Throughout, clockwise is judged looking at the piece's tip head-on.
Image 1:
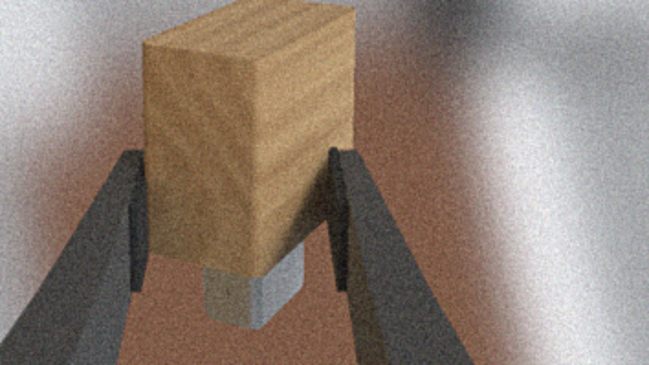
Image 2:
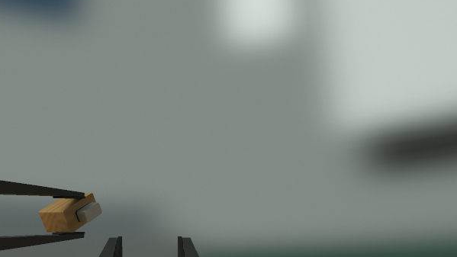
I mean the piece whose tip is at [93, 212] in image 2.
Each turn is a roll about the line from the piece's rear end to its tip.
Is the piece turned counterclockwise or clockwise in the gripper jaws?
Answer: Counterclockwise
